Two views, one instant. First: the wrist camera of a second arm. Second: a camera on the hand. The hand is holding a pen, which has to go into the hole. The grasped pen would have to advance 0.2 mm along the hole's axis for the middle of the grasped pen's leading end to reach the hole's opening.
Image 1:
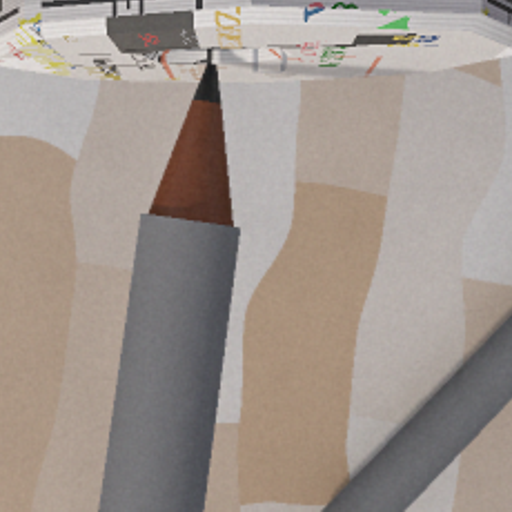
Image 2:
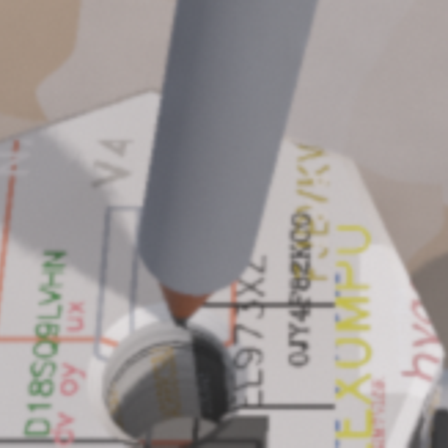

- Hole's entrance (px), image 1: [217, 55]
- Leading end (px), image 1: [211, 64]
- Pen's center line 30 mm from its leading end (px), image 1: [164, 414]
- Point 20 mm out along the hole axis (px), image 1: [222, 296]
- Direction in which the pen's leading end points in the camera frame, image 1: [0.14, -0.97, 0.19]
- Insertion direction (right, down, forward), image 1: [-0.01, -0.98, 0.20]
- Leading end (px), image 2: [178, 321]
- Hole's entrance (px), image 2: [168, 376]
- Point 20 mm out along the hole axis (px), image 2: [149, 255]
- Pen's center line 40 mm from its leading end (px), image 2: [236, 51]
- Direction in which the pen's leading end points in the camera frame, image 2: [-0.15, 0.64, 0.76]
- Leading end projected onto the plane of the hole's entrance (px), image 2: [179, 323]
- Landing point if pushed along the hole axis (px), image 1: [211, 61]

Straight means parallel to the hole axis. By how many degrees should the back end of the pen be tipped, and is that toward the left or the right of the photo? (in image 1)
9°, toward the right.

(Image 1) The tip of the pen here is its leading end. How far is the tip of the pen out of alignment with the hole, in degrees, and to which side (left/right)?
9 degrees, right

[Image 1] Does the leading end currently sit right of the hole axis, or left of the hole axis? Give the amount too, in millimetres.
Left, 0.5 mm

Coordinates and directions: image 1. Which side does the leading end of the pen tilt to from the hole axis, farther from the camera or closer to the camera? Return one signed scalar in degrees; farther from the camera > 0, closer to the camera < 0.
0

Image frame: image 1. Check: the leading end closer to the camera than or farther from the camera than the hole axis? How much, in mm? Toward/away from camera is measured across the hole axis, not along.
Farther, 4.5 mm

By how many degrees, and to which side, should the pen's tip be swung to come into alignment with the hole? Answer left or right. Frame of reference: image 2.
9 degrees, right

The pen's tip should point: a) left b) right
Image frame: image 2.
b
